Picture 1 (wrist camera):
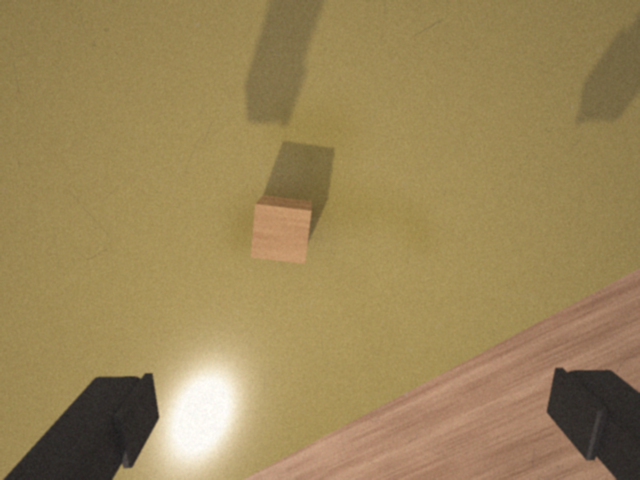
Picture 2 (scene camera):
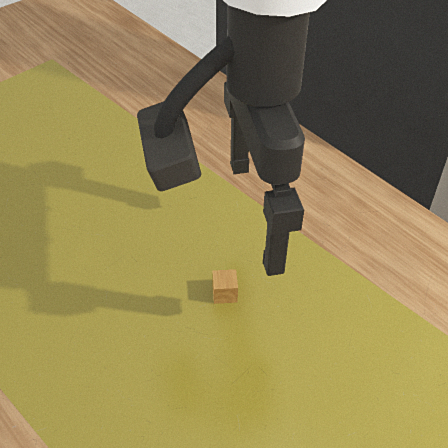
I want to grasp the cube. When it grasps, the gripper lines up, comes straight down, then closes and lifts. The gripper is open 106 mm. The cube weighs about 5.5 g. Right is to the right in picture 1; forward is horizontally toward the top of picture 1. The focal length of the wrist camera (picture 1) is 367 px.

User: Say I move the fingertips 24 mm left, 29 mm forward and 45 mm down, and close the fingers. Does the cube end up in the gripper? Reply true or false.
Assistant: false

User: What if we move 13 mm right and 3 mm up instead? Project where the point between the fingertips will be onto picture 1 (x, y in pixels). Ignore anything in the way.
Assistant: (402, 398)

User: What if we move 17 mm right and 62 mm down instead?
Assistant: (379, 295)
